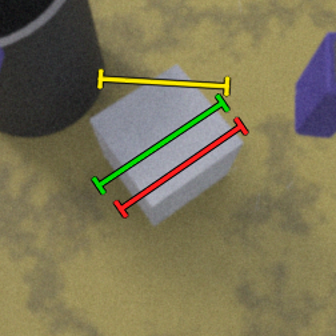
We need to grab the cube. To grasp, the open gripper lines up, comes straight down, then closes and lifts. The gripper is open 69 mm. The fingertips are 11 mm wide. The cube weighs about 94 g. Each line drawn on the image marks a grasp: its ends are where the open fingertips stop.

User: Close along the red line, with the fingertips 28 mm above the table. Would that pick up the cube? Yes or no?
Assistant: Yes
